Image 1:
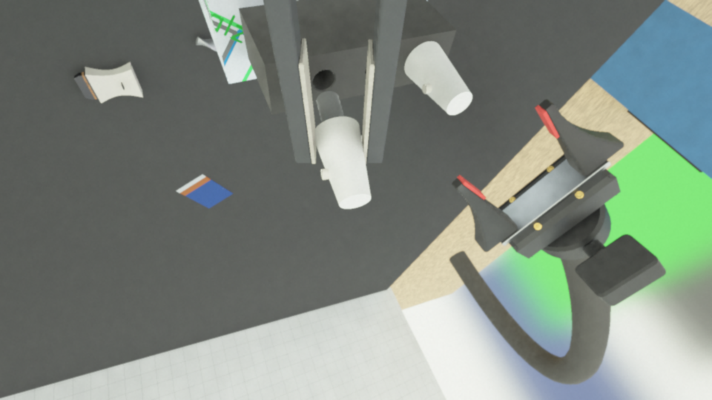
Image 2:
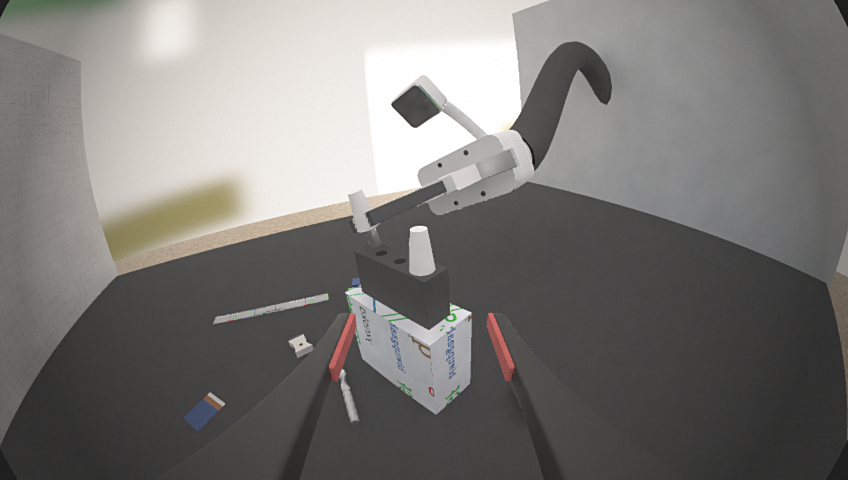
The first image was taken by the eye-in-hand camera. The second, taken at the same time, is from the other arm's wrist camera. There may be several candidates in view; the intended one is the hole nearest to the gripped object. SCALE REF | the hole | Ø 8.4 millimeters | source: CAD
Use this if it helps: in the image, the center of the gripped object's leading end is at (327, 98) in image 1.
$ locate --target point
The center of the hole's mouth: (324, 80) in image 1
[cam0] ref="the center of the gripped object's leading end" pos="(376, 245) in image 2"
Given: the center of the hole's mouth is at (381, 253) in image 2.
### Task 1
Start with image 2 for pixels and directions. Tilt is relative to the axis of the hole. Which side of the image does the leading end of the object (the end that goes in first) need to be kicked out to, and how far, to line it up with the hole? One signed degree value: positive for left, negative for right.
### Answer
13°
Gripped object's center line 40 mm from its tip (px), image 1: (354, 199)
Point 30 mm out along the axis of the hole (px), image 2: (375, 212)
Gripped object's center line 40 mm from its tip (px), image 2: (354, 192)
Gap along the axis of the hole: 6.6 mm
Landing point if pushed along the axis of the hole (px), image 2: (377, 253)
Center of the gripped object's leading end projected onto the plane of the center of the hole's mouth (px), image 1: (320, 87)
